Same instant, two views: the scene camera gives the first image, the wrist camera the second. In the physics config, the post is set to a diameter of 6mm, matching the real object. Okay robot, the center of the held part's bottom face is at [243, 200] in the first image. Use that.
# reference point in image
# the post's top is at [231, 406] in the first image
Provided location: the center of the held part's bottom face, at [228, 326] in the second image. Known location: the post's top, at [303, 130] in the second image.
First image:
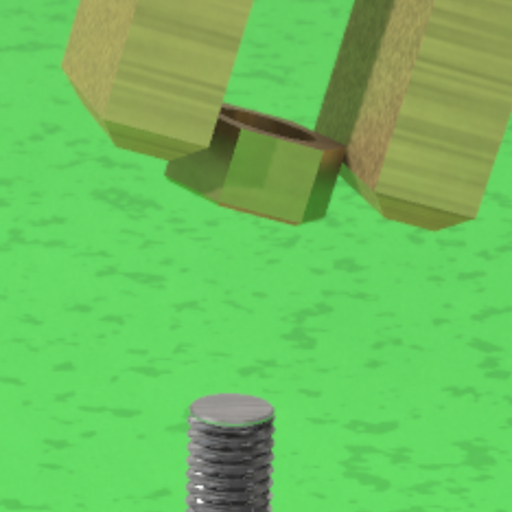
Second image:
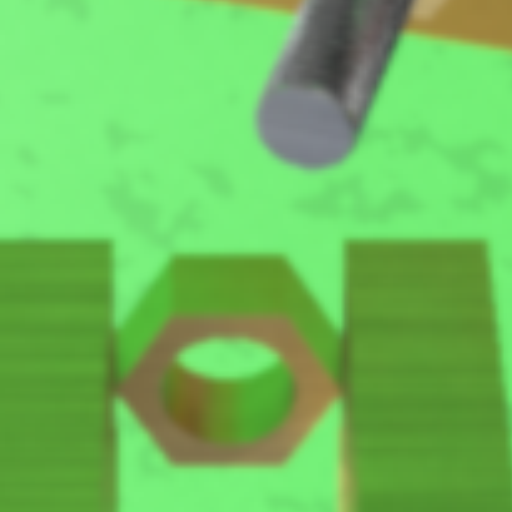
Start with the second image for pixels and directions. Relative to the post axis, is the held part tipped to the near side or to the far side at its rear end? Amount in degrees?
near side, 7.9°
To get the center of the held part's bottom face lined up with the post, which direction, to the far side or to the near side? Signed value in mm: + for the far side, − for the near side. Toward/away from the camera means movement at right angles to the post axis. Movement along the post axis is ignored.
-1
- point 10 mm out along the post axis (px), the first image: [236, 262]
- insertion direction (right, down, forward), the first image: [-0.01, 0.93, 0.37]
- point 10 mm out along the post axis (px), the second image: [252, 246]
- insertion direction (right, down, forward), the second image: [0.28, -0.54, 0.79]
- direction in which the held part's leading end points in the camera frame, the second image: [0.00, -0.52, 0.85]
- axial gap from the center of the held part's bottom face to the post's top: 15 mm
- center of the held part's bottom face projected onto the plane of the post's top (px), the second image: [304, 152]
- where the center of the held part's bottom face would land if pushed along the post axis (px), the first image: [236, 414]
